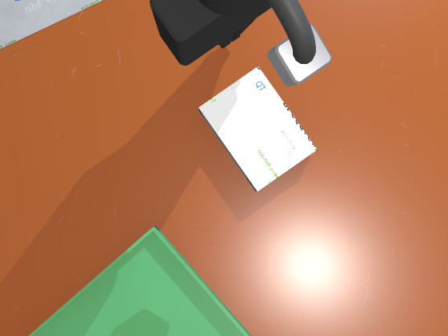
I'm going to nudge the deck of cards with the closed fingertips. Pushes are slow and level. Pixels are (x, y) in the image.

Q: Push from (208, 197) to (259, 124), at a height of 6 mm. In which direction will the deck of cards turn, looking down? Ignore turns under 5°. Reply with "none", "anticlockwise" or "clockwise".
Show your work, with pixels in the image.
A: In the image, it goes mostly up.
The center of mass is at (256, 130).
The push's line passes through the center of mass.
Pushing up, through the center of mass, slides it with almost no turn.
Answer: none
